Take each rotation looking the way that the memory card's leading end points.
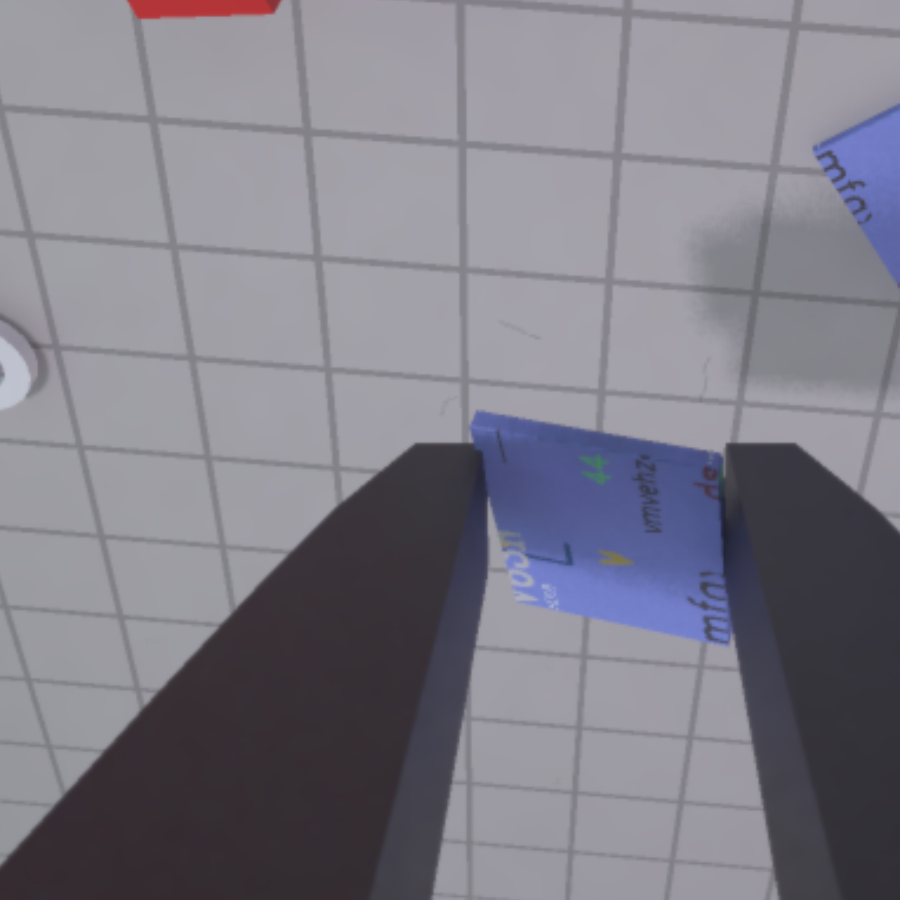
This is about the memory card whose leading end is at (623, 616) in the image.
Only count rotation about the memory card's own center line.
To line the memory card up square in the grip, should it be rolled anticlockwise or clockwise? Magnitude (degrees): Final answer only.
Anticlockwise, 16.3°
